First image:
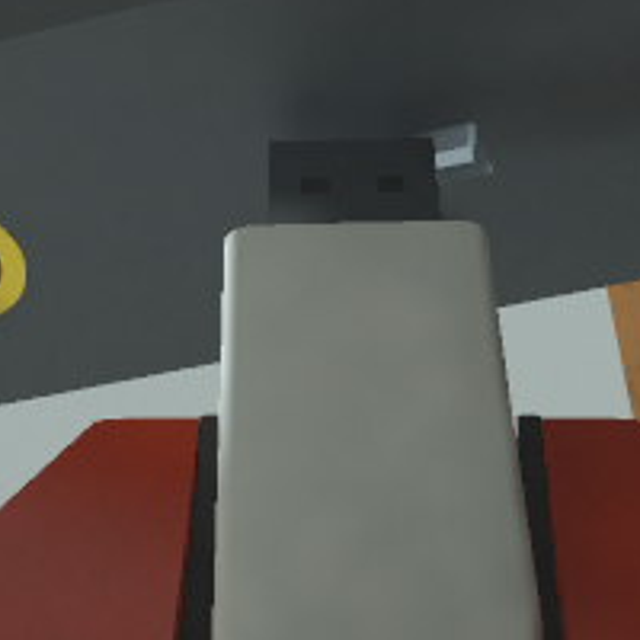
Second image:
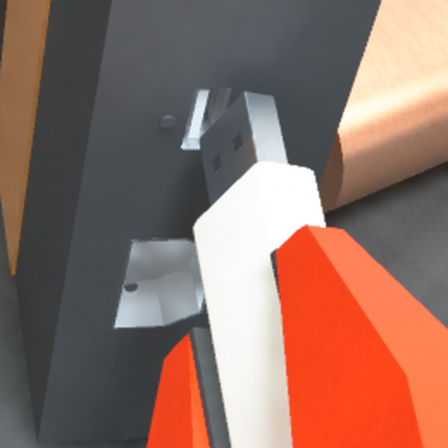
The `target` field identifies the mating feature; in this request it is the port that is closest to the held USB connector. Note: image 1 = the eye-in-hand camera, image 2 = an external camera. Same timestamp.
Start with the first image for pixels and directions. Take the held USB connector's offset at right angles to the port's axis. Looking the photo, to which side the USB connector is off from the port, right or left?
Left
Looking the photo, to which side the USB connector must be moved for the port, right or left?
Right
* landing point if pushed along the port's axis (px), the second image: (231, 103)
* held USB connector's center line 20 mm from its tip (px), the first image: (360, 345)
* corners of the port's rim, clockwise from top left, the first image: (315, 157), (473, 122), (493, 172), (336, 205)
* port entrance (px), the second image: (206, 119)
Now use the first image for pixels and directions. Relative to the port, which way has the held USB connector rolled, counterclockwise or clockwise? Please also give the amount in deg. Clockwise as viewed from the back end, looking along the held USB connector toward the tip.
19° clockwise
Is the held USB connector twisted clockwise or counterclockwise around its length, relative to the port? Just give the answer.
clockwise
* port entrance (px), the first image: (404, 164)
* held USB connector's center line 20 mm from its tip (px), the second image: (262, 253)
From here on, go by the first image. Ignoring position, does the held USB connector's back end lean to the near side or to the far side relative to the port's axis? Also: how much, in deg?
3° to the near side
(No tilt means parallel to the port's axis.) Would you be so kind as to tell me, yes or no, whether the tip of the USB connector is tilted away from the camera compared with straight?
Yes
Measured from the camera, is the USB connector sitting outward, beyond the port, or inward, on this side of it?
Inward
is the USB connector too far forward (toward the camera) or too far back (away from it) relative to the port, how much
too far forward, 1.4 mm
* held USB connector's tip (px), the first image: (350, 162)
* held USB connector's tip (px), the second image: (235, 117)
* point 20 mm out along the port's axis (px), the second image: (235, 241)
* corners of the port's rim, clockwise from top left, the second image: (195, 88), (232, 87), (216, 148), (181, 149)
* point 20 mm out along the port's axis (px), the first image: (381, 352)
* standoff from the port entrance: 2.4 mm
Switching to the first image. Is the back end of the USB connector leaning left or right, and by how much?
Right, 7°
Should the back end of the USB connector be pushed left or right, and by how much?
Left, 7°
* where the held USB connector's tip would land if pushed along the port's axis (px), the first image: (353, 143)
